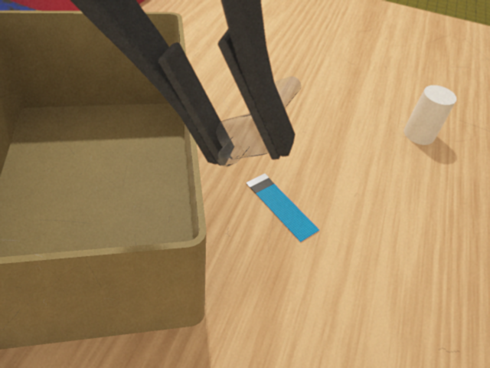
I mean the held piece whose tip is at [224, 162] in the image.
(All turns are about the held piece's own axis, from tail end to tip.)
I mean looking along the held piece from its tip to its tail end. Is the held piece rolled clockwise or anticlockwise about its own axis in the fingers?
anticlockwise
